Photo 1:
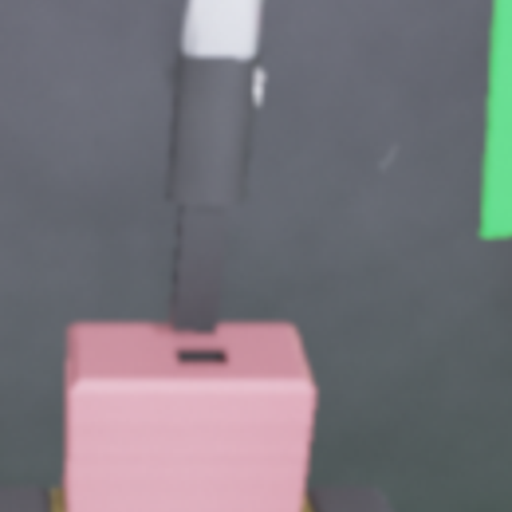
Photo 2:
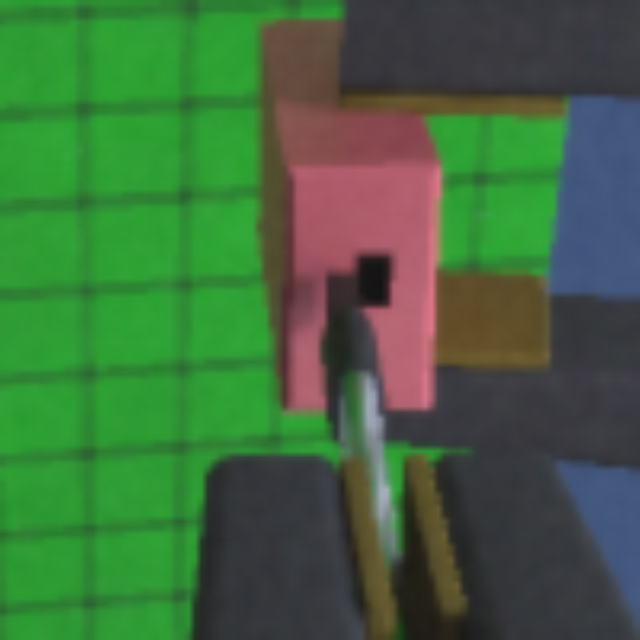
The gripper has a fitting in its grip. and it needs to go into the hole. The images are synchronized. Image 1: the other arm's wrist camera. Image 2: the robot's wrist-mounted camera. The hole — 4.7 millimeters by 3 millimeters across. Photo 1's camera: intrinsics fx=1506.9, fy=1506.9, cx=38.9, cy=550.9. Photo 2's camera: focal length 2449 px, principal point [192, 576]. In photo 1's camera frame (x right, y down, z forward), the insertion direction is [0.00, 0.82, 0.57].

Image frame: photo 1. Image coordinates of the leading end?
[193, 328]

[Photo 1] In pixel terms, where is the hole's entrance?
[201, 356]

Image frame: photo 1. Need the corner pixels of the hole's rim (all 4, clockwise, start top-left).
[174, 349], [225, 349], [229, 364], [177, 364]

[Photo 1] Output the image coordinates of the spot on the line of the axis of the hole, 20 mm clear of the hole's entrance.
[217, 145]

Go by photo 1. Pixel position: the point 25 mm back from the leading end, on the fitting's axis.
[218, 55]

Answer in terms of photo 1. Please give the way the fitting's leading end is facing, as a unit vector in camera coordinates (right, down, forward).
[-0.03, 0.84, 0.55]

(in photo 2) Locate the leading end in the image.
[340, 294]

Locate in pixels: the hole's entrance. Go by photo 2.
[374, 280]

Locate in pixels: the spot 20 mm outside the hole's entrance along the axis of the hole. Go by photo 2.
[397, 374]

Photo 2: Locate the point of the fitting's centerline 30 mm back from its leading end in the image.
[360, 435]

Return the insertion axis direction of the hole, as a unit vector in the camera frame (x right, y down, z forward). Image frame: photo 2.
[-0.02, -0.46, 0.89]

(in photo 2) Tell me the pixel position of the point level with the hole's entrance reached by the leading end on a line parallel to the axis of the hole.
[339, 287]

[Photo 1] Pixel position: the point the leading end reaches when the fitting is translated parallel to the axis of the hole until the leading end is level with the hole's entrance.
[192, 342]

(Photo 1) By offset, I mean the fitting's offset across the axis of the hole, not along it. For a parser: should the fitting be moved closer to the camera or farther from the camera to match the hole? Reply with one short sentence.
It should be moved closer to the camera.

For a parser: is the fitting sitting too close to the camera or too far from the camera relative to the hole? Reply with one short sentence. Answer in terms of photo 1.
It is too far from the camera.

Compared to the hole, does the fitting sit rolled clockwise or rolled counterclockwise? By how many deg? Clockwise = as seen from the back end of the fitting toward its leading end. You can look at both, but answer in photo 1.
Hard to tell from this view: probably between 9° clockwise and 22° counterclockwise. I'd look again from closer, or from another side.

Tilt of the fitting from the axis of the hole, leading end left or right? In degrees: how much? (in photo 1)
left, 1°

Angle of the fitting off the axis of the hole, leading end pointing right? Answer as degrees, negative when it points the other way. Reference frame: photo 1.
-1

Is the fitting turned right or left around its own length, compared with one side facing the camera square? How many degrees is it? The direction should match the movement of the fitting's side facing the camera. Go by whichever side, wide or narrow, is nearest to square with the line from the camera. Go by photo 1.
Hard to tell from this view: somewhere between 4° left and 37° right. I'd look again from closer, or from another side.

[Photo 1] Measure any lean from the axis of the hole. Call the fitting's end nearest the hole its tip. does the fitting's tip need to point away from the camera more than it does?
yes

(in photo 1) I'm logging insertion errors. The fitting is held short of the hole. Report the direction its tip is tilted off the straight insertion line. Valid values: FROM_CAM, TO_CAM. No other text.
TO_CAM

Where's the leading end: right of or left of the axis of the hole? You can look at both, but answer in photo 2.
left

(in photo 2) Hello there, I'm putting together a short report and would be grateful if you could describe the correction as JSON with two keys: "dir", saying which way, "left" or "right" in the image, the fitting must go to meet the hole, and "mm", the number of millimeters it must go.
{"dir": "right", "mm": 2.9}
